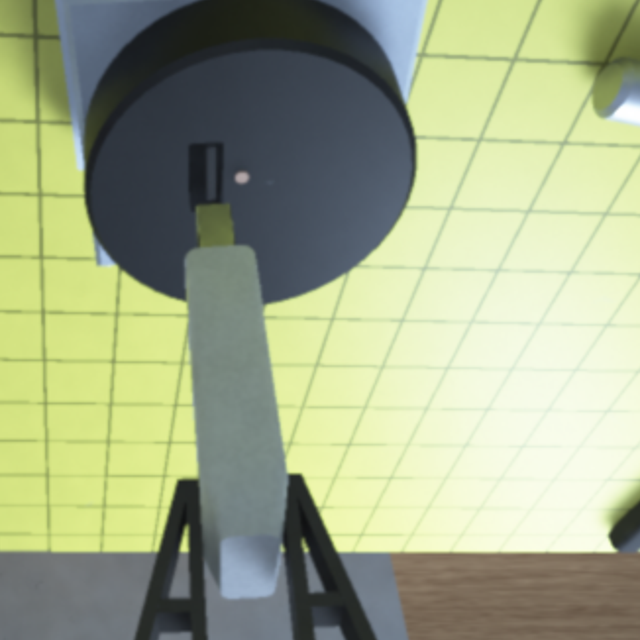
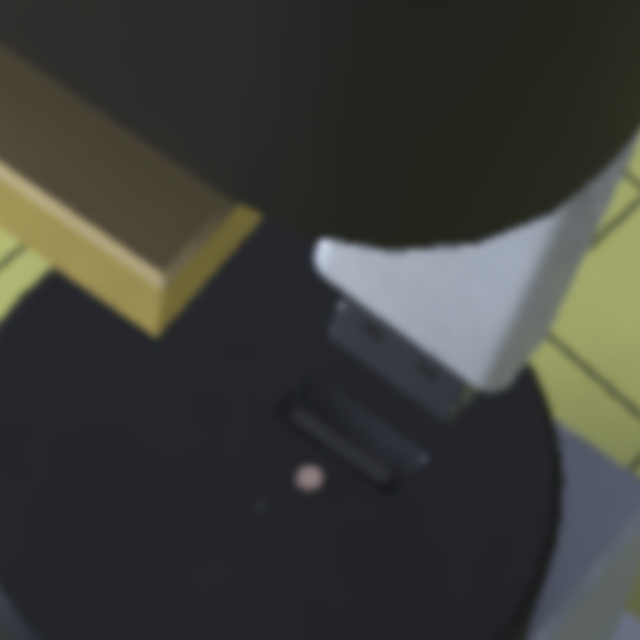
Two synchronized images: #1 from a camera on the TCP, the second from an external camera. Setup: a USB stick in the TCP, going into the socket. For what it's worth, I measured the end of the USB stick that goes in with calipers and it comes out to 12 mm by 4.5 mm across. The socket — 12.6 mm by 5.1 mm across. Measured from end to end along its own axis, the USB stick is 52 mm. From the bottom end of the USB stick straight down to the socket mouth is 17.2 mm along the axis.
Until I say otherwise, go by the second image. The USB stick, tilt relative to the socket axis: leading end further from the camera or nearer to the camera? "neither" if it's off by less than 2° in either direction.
neither
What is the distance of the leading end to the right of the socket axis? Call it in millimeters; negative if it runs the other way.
3.2
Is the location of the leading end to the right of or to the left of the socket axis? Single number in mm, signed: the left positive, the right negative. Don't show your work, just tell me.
-3.2
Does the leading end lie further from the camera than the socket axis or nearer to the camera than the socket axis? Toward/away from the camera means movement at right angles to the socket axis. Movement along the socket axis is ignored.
Nearer
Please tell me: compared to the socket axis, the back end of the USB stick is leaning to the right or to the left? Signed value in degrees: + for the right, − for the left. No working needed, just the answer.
4
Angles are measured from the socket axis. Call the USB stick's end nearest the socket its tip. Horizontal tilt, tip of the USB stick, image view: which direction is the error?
Left
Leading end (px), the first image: (213, 240)
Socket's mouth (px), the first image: (205, 178)
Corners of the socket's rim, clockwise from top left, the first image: (188, 143), (223, 141), (222, 210), (189, 212)
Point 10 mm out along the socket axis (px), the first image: (211, 223)
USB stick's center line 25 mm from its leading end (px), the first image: (227, 373)
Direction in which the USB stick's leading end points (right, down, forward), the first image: [-0.02, -0.76, 0.64]
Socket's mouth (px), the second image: (347, 433)
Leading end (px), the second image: (404, 361)
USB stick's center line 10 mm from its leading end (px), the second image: (426, 307)
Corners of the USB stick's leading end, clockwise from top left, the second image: (360, 298), (481, 386), (448, 425), (327, 336)
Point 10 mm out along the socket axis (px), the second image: (359, 379)
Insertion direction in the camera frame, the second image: [-0.07, 0.49, 0.87]
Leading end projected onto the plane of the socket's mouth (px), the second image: (382, 454)
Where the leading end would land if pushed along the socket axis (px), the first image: (204, 159)
